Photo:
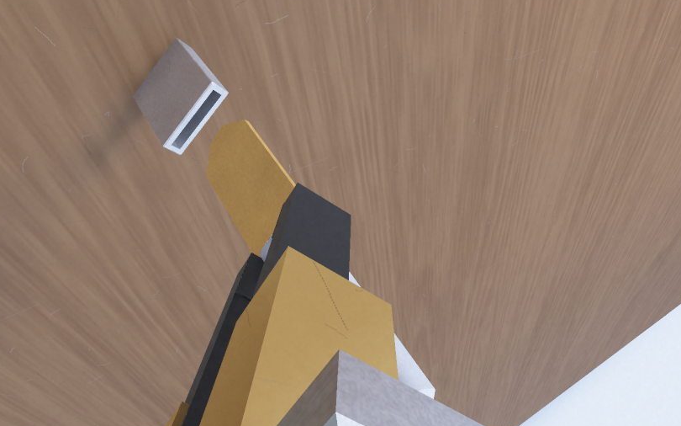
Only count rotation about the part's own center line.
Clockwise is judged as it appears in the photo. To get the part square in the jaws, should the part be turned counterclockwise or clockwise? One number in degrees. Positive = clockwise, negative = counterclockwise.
-5
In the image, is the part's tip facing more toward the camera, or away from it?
away
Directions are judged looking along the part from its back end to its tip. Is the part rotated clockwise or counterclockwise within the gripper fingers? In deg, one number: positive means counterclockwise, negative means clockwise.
-5
